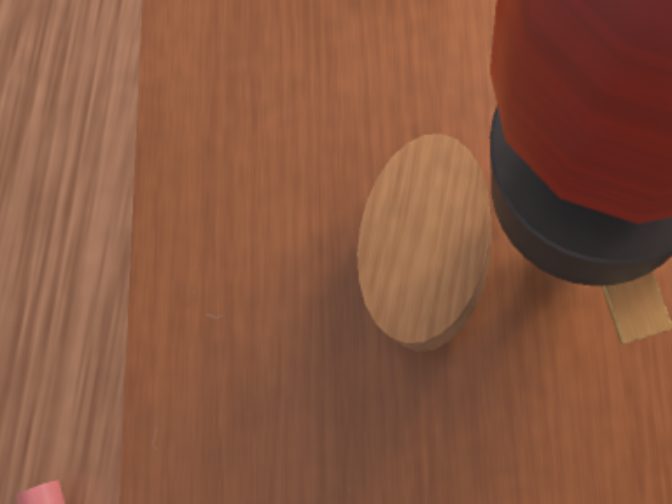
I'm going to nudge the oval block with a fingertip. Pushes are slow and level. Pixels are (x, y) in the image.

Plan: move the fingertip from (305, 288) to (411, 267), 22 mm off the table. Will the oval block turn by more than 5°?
Yes
